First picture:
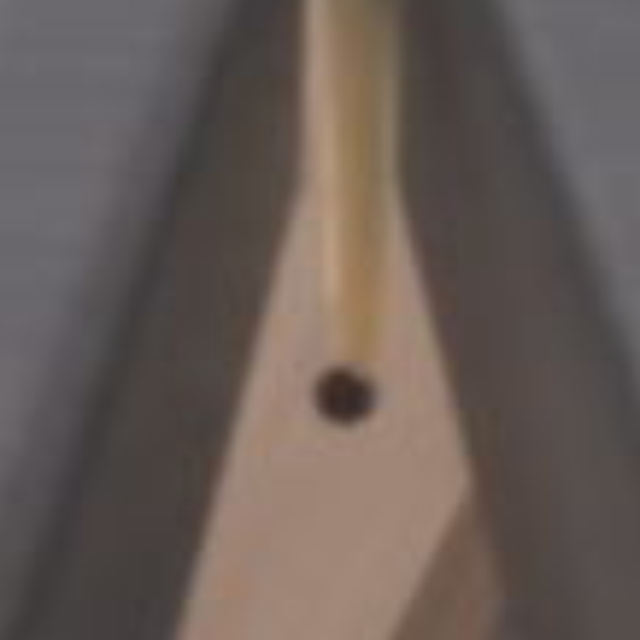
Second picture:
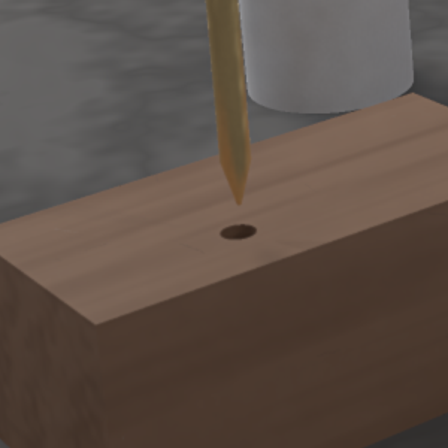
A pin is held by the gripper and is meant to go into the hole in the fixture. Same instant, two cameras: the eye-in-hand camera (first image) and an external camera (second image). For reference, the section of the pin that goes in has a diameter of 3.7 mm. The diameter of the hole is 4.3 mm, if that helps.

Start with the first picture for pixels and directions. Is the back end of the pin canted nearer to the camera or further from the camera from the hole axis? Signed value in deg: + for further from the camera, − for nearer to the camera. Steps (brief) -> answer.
If it were straight, the pin would be seen about 30° from end-on
It's seen about 29° from end-on
Its back end leans 30 - 29 = 1° nearer to the camera, so its lower end points further from the camera
=> -1

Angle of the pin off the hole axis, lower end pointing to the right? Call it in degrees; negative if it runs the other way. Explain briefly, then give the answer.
Lower end at [361, 375]
30 mm back along its center line: [358, 98]
If it were straight, that would be at [346, 94]
The difference has a component of 11.0 px to the right
At about 18.03 px/mm, that's 11.0 / 18.03 = 0.6 mm
Its back end leans asin(0.6 / 30) = 1° that way, so its lower end points to the left
=> -1

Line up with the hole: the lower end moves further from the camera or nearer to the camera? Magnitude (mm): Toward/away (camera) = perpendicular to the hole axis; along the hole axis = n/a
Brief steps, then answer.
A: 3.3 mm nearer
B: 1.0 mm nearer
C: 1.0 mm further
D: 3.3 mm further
The first picture: lower end at [361, 375], hole at [345, 394]
The second picture: lower end at [239, 204], hole at [238, 232]
Let g be the gap along the axis, d the offset away from the first picture's camera, and s the offset to the right in the first picture
s ≈ 1.1 mm
In the first picture it looks 1.1 mm out along the axis: 0.49 g + 0.87 d = 1.1
In the second picture it looks 3.1 mm out along the axis: 0.92 g + 0.35 d - 0.2 s = 3.1
Solving: g = 4.0 mm, d = -1.0 mm
=> C

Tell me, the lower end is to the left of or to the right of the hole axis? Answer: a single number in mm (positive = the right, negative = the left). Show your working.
Lower end at [361, 375], hole at [345, 394]
Gap along the axis ≈ 4.1 mm
Pushed straight in, it lands at [363, 408]
Its miss has a component of 17.0 px to the right
Scale that way ≈ 15.66 px/mm
Offset = 17.0 / 15.66 = 1.1 mm
=> 1.1
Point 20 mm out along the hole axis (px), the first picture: [334, 220]
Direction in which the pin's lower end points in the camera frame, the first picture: [0.03, 0.71, 0.71]
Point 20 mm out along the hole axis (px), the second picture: [222, 69]
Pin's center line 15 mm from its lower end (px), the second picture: [228, 81]
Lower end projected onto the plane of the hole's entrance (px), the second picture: [242, 236]
